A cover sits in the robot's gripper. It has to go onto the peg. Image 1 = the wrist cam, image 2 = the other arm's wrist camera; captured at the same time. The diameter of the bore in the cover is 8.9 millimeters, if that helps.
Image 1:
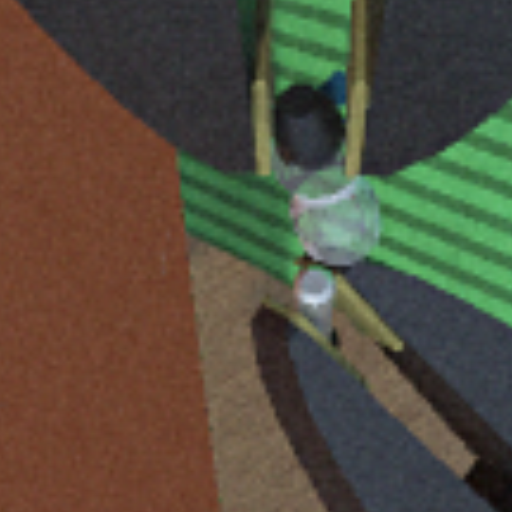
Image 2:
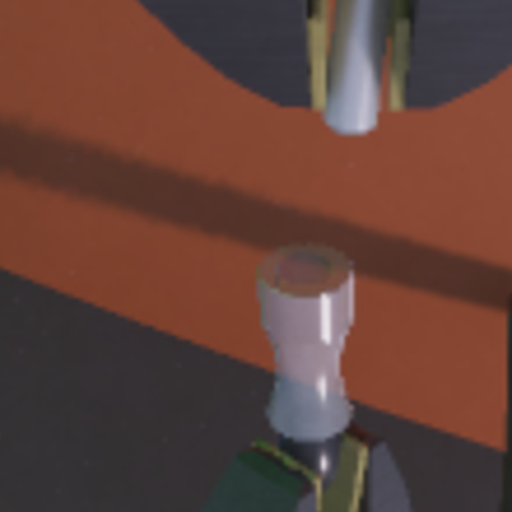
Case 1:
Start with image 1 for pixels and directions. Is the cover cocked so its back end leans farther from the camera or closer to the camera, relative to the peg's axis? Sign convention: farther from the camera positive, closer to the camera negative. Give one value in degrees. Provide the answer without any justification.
-1

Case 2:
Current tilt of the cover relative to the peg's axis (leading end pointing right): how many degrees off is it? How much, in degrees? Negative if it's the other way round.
8

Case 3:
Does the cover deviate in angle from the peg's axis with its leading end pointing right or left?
Right

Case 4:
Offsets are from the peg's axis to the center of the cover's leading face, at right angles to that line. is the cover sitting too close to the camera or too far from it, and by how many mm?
too far from the camera, 3 mm

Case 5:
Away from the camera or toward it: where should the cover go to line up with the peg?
Toward it

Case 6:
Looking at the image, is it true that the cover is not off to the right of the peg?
No

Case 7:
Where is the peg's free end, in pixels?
[314, 282]

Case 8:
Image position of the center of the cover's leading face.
[339, 226]

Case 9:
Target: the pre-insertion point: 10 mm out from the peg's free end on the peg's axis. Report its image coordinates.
[315, 265]

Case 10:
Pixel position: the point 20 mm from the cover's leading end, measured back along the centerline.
[325, 182]

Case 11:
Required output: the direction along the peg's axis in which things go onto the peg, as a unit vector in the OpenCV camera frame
[-0.04, 0.37, 0.93]

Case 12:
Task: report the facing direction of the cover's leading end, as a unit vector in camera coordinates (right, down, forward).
[0.11, 0.35, 0.93]

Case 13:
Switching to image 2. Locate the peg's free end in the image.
[348, 128]

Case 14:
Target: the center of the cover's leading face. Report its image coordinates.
[305, 268]

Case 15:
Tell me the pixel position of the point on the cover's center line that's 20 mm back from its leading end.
[308, 364]

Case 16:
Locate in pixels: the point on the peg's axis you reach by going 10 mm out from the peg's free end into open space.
[341, 187]

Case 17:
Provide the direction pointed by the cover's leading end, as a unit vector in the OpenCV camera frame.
[0.01, -0.88, -0.48]

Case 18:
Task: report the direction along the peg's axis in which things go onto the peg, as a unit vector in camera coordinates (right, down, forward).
[0.11, -0.92, -0.38]

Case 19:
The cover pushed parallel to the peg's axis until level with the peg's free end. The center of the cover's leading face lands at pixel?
[319, 130]

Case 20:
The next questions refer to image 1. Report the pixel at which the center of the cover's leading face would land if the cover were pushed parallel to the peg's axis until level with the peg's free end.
[335, 272]
